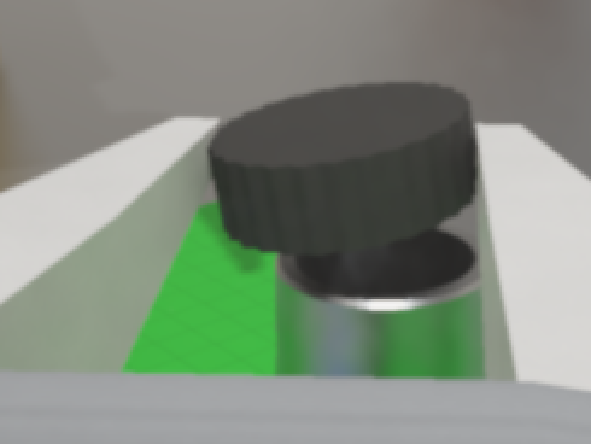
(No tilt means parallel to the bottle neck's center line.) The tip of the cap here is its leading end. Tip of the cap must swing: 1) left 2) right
1
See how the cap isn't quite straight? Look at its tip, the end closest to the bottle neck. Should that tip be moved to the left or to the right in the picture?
Left
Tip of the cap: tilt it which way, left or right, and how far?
9° to the left
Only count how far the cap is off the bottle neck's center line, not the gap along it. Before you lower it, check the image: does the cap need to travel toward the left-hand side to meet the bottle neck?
No
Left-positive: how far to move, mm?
-5.4 mm
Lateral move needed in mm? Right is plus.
5.4 mm
